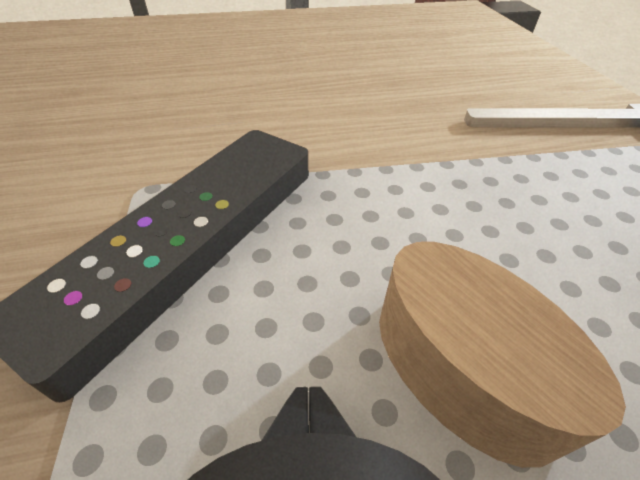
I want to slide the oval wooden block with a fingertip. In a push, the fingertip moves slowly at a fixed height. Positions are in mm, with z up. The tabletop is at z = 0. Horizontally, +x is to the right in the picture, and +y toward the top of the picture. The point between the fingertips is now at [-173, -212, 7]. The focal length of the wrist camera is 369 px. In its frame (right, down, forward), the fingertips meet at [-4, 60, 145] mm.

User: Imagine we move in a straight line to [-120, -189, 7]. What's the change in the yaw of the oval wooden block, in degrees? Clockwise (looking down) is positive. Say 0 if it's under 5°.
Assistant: 10

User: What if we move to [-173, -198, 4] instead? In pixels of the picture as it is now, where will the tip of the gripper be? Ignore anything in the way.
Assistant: [309, 364]

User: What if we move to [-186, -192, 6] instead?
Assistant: [279, 348]

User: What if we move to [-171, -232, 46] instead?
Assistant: [312, 416]
